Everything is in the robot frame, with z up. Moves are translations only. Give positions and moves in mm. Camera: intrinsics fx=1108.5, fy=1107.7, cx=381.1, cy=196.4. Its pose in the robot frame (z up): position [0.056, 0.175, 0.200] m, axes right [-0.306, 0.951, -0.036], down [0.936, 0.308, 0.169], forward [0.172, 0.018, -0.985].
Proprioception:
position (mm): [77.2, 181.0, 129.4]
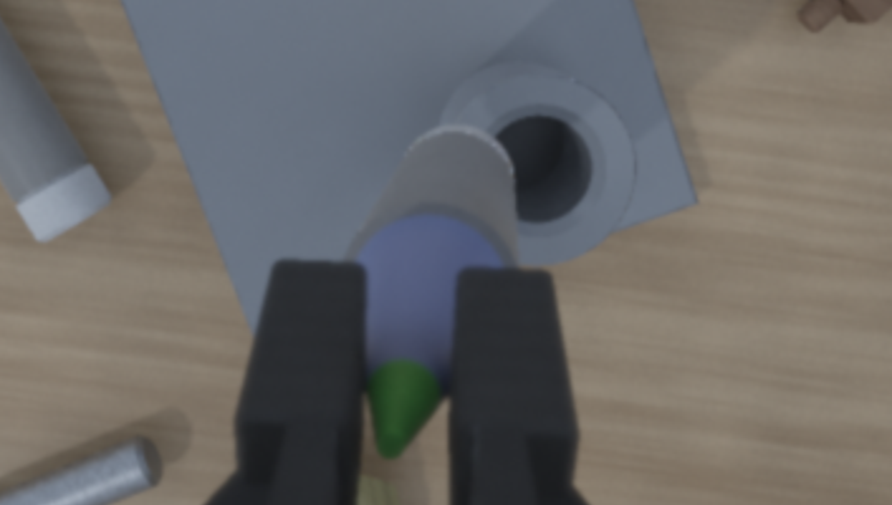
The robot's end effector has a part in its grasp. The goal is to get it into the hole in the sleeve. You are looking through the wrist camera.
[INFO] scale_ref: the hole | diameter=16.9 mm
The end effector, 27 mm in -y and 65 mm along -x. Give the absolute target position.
[12.2, 154.0, 129.4]
